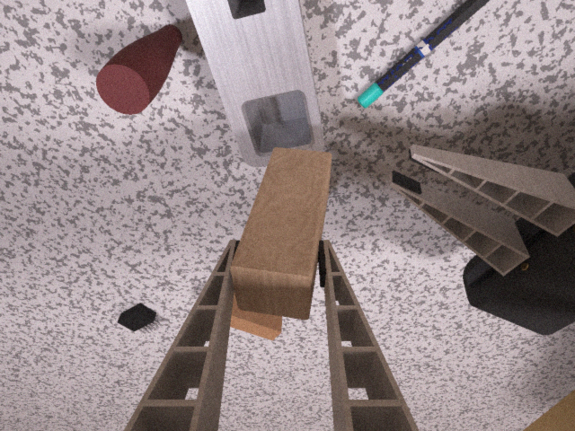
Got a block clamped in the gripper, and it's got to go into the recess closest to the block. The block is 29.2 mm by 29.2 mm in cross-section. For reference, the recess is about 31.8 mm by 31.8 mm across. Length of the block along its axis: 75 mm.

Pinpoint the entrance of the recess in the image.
x=279, y=125
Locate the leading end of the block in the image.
x=301, y=173
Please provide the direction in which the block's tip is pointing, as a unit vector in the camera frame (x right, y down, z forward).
[0.17, -0.70, 0.70]
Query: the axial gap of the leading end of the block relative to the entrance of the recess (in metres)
0.028 m
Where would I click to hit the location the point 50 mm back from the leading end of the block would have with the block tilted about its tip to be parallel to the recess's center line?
x=304, y=240
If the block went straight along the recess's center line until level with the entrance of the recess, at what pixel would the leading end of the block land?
x=300, y=146
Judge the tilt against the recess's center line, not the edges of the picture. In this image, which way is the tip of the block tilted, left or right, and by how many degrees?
Right, 10 degrees
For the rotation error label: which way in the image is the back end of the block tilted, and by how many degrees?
Left, 10°
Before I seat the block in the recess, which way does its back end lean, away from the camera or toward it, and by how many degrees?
Away from the camera, by 4 degrees.
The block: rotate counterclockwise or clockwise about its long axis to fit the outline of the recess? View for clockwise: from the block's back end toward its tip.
counterclockwise
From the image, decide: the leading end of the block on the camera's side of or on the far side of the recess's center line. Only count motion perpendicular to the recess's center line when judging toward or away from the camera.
far side
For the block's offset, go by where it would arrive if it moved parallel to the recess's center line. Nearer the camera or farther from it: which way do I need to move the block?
Nearer the camera.
